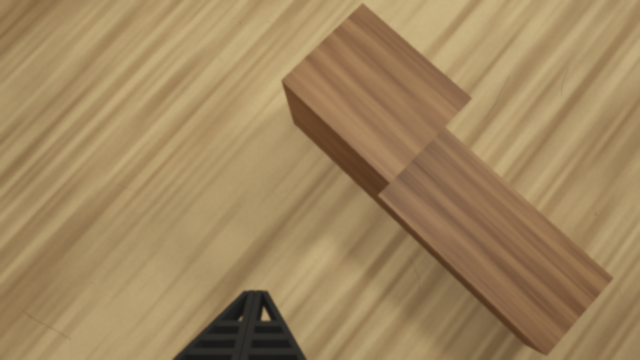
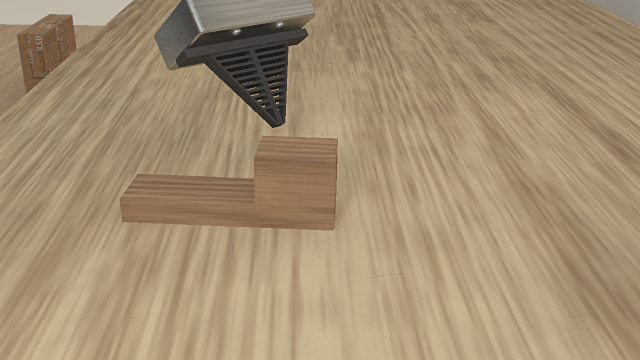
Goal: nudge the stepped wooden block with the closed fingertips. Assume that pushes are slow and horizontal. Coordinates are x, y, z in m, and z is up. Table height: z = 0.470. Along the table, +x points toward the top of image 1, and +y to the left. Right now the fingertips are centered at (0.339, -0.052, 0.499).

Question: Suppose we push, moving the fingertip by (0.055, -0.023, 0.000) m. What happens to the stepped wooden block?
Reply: It slides, and turns clockwise by about 10° (seen from above).
